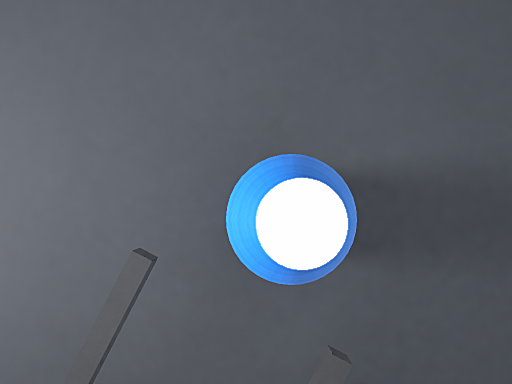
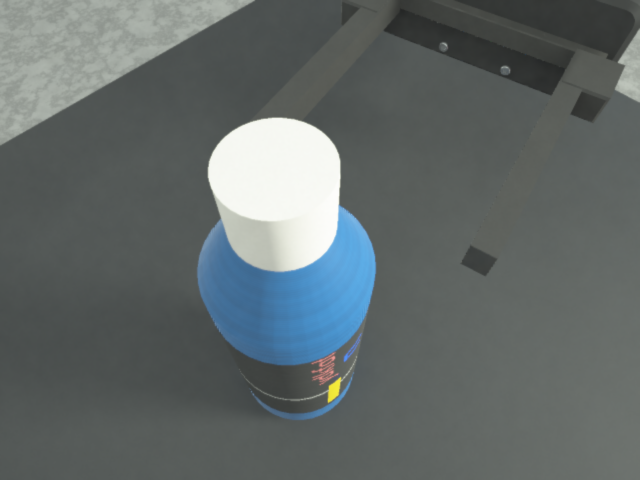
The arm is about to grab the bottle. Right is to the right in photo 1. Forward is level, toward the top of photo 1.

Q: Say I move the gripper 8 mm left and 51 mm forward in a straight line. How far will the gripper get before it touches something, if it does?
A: About 36 mm
